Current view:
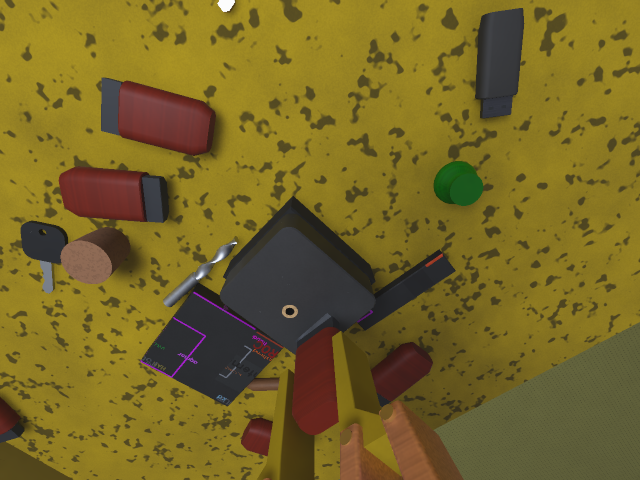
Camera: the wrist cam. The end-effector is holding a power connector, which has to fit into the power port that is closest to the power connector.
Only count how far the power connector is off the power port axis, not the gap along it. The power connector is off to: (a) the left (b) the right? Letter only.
b
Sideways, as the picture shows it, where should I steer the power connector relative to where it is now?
Further left
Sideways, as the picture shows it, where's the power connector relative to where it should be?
Too far right
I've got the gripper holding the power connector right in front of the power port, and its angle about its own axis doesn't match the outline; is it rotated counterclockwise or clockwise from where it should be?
It's rotated 4° clockwise from where it should be.
